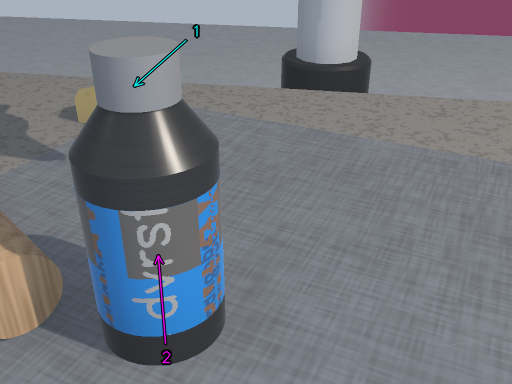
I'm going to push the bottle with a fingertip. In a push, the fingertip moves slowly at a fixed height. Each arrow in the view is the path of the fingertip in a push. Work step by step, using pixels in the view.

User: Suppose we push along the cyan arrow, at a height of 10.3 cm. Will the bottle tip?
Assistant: Center of mass: (153, 221)
Path: (186, 40) to (134, 85)
The push is 10.3 cm up, and the edge of the base is 2.6 cm past the center of mass.
Tipping takes table friction over about 0.3, and most tables have more.
Answer: Yes.
